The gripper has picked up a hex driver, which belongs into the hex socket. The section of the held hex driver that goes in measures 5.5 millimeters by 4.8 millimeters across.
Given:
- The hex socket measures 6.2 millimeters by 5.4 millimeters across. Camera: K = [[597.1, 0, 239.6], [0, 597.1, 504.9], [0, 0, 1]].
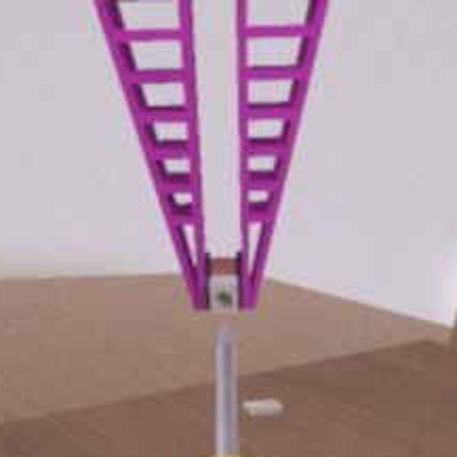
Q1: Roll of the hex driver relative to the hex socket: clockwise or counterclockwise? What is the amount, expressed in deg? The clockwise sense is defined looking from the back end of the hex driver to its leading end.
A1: Hard to tell from this view: probably between 16° clockwise and 16° counterclockwise. I'd look again from closer, or from another side.
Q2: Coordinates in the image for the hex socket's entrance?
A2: (224, 300)
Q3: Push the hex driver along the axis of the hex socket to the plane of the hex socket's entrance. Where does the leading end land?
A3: (226, 291)
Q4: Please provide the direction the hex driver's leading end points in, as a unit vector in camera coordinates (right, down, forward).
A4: [-0.02, -0.73, 0.68]
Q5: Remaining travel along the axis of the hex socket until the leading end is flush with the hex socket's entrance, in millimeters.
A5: 27.0 mm
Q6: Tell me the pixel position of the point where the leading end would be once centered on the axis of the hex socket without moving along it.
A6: (224, 341)
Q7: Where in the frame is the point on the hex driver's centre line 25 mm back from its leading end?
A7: (226, 381)
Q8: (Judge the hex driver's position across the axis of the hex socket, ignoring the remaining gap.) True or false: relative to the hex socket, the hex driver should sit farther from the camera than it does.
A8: True
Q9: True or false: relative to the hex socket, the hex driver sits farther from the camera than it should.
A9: False
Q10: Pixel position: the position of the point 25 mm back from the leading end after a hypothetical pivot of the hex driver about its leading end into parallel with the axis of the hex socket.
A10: (226, 378)
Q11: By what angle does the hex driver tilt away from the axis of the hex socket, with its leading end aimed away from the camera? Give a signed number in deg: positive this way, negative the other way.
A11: -2
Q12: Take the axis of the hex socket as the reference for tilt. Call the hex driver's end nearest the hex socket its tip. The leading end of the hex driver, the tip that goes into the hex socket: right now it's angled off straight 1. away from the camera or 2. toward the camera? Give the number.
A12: 2
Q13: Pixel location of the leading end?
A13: (226, 331)
